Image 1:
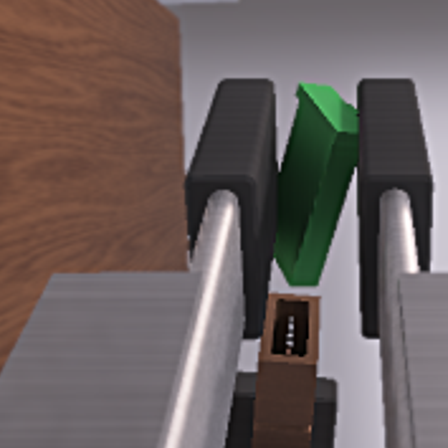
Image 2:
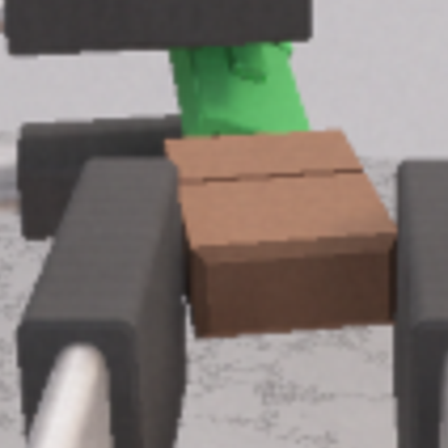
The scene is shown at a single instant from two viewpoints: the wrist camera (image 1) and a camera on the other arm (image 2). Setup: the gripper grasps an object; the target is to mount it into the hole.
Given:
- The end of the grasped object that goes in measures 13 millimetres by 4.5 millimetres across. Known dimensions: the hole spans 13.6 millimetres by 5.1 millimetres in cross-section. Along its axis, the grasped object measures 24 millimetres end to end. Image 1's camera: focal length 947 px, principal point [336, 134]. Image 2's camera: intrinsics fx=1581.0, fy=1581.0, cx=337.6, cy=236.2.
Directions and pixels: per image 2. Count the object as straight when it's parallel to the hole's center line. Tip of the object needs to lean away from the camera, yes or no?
No
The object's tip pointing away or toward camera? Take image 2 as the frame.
away
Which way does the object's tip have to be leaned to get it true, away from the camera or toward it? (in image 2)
Toward
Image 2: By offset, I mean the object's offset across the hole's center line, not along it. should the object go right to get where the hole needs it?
no
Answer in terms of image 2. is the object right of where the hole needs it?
yes
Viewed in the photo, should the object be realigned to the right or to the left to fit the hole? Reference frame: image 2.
Left
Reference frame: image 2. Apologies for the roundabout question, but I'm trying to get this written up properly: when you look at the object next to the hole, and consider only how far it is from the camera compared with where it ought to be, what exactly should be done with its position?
Move it closer to the camera
